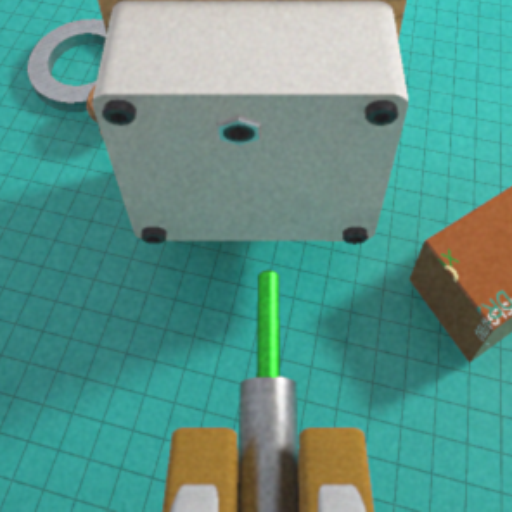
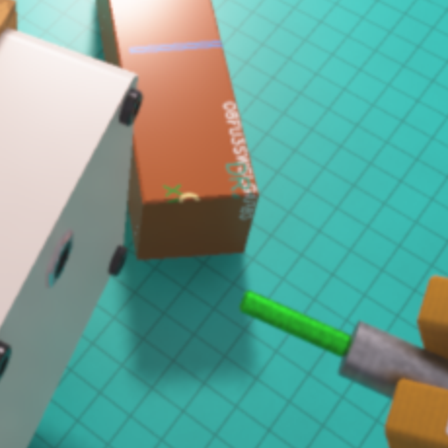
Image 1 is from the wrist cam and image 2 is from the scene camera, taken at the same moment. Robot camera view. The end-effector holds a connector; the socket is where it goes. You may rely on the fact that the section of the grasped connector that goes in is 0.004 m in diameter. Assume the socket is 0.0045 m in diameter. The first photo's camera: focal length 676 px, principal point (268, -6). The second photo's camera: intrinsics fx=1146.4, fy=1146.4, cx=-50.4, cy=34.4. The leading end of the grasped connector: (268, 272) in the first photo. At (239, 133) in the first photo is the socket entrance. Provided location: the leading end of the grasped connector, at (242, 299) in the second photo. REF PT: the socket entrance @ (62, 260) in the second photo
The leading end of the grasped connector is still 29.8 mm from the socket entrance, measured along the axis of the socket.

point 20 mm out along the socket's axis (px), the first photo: (235, 222)
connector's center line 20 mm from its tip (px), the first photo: (268, 397)
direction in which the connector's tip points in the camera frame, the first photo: [0.00, -0.76, 0.65]
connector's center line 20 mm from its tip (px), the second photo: (361, 353)
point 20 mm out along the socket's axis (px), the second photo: (172, 307)
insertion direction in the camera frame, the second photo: [-0.88, -0.33, 0.35]
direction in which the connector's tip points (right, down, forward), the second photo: [-0.88, -0.36, 0.31]
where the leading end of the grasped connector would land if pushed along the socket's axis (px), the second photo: (77, 230)
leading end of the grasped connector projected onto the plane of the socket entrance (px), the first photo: (268, 133)
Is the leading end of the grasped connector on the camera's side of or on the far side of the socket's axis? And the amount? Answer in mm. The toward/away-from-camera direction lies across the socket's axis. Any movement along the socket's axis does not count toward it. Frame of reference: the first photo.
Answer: 0.2 mm to the camera's side
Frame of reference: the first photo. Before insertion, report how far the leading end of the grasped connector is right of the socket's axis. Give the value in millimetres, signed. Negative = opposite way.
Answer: 6.3
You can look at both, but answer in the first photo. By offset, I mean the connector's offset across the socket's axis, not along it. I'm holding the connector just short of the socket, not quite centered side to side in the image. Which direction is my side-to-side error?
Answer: Rightward.
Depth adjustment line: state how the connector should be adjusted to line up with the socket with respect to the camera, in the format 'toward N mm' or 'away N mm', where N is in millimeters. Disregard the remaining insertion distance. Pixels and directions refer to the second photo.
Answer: toward 2.8 mm
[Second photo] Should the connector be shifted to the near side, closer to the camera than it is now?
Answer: Yes
